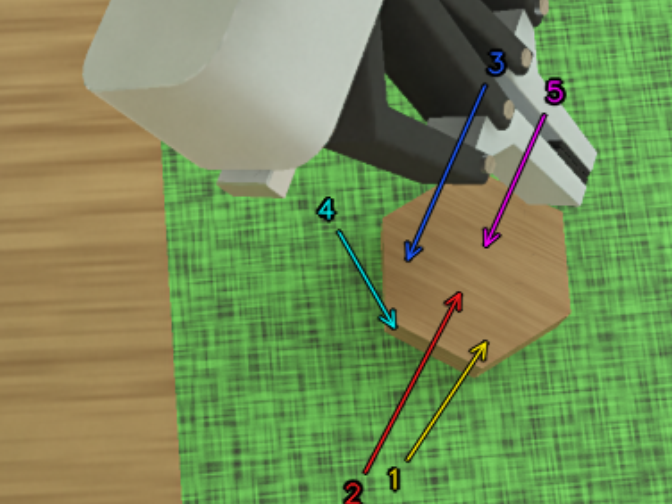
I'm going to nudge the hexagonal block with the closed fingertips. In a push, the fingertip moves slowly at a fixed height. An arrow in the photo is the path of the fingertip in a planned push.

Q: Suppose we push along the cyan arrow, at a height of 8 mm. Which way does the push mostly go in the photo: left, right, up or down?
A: down

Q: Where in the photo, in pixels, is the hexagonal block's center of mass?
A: [471, 273]

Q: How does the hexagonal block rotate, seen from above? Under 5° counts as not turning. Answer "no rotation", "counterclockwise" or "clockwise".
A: counterclockwise
